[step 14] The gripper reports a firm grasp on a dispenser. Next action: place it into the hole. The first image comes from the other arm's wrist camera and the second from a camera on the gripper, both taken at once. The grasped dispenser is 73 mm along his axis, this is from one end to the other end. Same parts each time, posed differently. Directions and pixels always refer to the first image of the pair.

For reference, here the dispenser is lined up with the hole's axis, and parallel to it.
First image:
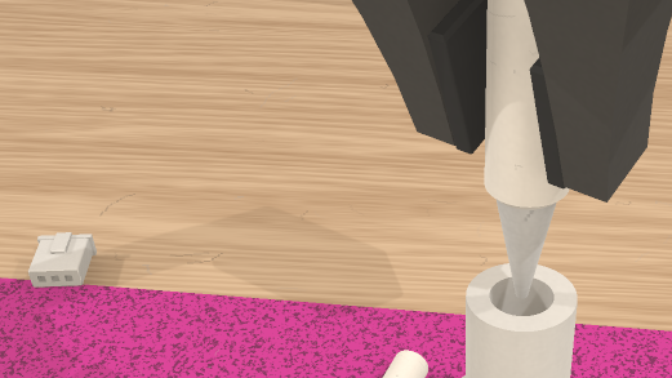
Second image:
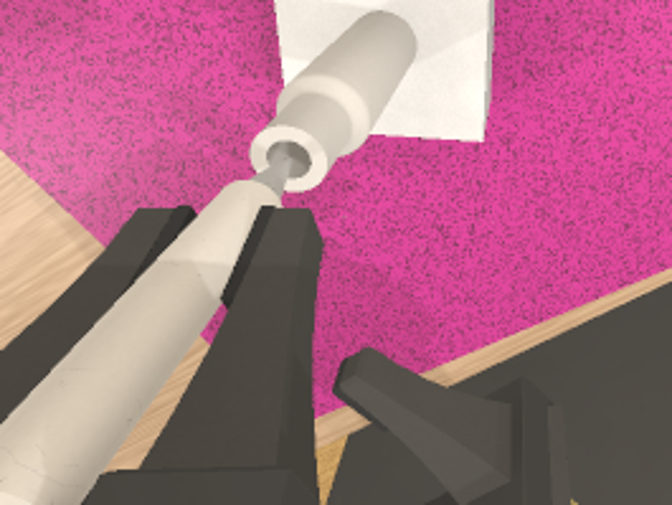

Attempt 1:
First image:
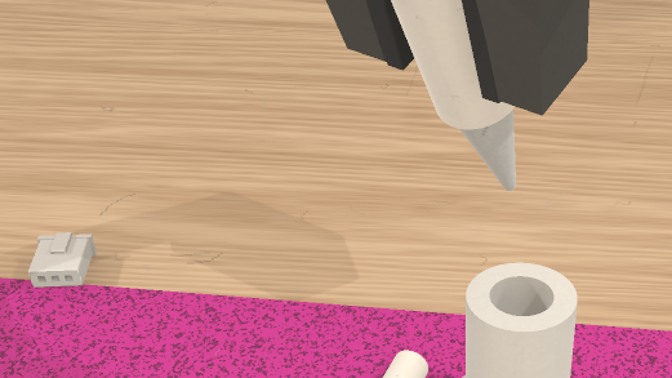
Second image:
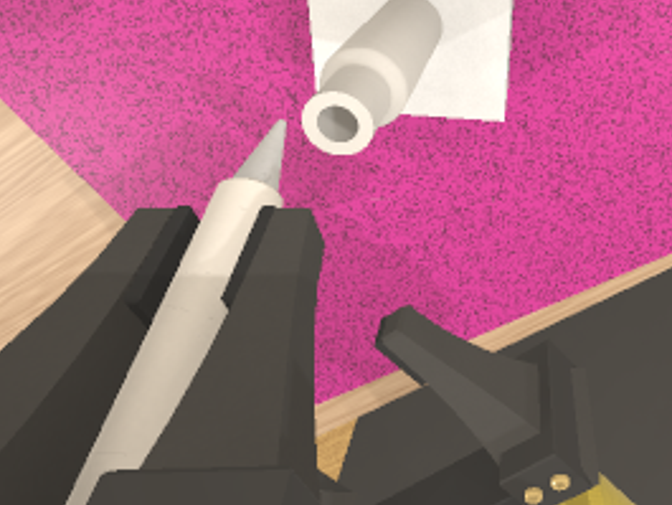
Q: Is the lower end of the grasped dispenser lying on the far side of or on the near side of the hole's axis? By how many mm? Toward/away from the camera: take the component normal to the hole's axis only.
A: far side, 8.1 mm

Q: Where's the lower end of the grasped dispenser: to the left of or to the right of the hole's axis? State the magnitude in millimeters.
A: left, 2.2 mm
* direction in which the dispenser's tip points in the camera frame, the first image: [0.22, 0.47, 0.85]
